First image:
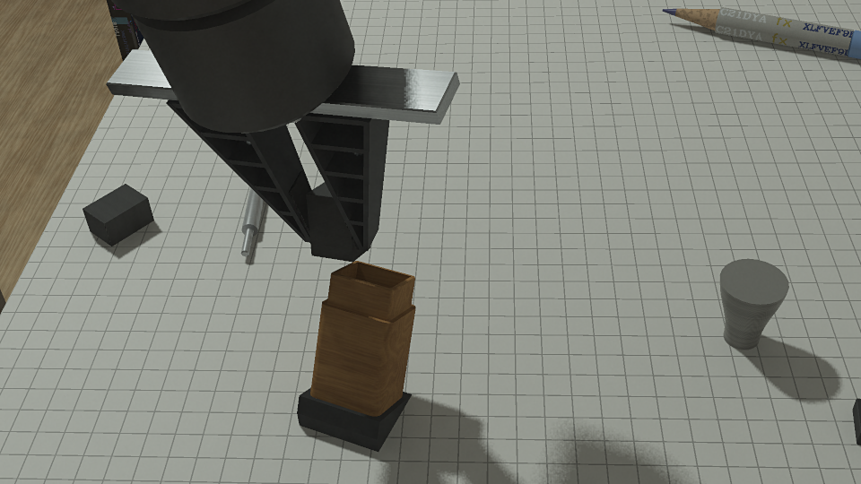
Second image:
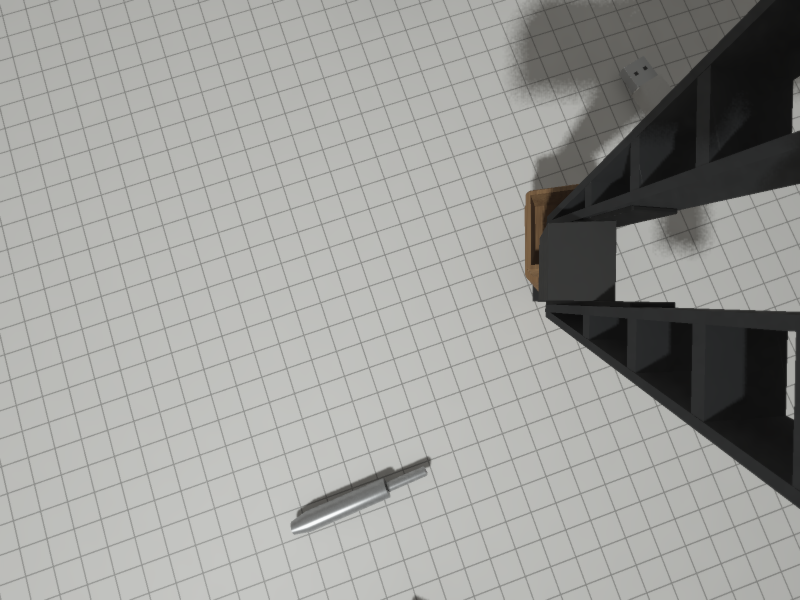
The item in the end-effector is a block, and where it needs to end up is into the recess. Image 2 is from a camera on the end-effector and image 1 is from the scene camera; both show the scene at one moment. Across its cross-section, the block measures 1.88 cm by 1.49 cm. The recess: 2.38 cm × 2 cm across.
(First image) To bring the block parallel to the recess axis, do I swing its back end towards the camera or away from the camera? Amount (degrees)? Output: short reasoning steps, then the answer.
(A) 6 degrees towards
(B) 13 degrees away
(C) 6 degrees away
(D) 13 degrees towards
If it were straight, the block would be seen about 73° from end-on
It's seen about 67° from end-on
Its back end leans 73 - 67 = 6° towards the camera, so its leading end points away from the camera
So: C
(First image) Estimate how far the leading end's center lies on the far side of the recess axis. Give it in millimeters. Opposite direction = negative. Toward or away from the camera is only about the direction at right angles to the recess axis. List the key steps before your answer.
The first image: leading end at (341, 252), recess at (373, 274)
The second image: leading end at (564, 269), recess at (563, 226)
Let g be the gap along the axis, d the offset away from the first image's camera, and s the offset to the right in the first image
s ≈ -13.9 mm
In the first image it looks 7.2 mm out along the axis: 0.95 g + 0.31 d + 0.01 s = 7.2
In the second image it looks -2.0 mm across the axis (right is positive): -0.97 d - 0.24 s = -2.0
Solving: g = 5.9 mm, d = 5.5 mm
So: 5.5
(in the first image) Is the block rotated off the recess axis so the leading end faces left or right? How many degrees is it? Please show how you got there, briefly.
Leading end at (341, 252)
10 mm back along its center line: (339, 228)
If it were straight, that would be at (344, 228)
The difference has a component of 4.8 px left
At about 2.54 px/mm, that's 4.8 / 2.54 = 1.9 mm
Its back end leans asin(1.9 / 10) = 11° that way, so its leading end points right
So: right, 11 degrees
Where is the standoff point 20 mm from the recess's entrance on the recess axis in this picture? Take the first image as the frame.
(380, 226)
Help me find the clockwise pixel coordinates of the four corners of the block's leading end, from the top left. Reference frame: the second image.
(539, 238), (592, 237), (591, 300), (538, 299)
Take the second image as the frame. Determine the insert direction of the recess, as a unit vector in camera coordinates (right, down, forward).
[0.44, 0.12, 0.89]
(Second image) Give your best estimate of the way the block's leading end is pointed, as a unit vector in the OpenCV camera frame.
[0.27, -0.01, 0.96]
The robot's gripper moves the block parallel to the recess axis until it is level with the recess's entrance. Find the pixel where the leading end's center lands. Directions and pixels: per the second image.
(565, 272)
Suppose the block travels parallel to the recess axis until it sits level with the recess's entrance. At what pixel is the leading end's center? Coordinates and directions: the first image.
(339, 265)
